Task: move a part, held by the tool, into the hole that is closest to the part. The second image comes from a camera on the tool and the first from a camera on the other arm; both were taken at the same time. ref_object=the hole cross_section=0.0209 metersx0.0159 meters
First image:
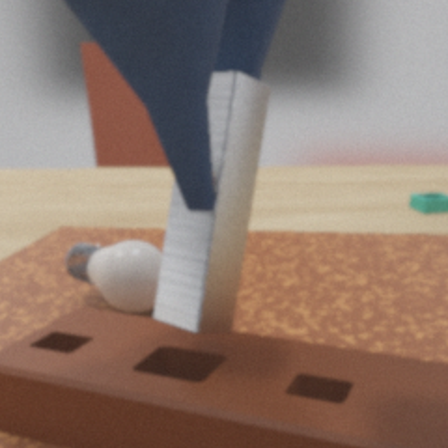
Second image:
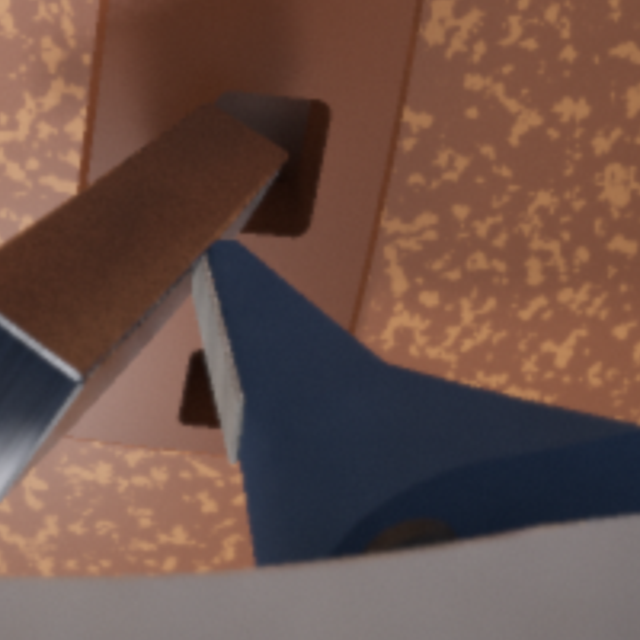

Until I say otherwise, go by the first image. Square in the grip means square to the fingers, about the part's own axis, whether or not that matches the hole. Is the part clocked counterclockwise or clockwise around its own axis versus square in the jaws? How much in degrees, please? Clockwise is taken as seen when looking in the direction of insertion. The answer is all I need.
clockwise, 29°

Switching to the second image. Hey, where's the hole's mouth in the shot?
(263, 166)

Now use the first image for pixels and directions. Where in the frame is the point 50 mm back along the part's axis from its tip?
(221, 135)

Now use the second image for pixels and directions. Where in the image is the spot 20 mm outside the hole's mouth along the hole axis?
(273, 231)

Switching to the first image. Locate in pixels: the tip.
(192, 326)

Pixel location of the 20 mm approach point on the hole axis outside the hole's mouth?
(174, 291)

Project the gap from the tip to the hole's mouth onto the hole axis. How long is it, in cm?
0.76 cm

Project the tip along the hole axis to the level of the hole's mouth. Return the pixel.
(194, 351)

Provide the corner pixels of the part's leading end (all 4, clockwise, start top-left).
(152, 318), (189, 319), (233, 333), (196, 333)

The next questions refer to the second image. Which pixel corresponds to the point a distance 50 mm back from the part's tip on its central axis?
(42, 339)

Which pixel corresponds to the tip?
(213, 181)

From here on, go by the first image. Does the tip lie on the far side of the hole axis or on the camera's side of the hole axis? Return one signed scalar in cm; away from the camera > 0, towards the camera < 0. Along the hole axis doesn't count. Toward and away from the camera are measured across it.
0.59

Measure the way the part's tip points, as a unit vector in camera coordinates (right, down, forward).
[-0.16, 0.98, 0.12]

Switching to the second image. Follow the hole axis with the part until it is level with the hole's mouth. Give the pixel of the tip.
(212, 158)

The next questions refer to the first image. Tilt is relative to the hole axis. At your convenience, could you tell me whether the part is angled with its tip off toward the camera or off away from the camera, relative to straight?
Toward

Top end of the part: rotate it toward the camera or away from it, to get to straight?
Toward

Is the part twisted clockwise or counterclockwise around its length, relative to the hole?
clockwise

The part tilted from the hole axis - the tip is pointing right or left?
left

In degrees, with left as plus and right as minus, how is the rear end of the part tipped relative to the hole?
-13°

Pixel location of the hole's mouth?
(180, 363)

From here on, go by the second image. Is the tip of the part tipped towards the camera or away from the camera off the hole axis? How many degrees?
away, 8°

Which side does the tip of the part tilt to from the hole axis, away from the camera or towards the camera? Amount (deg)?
away, 8°
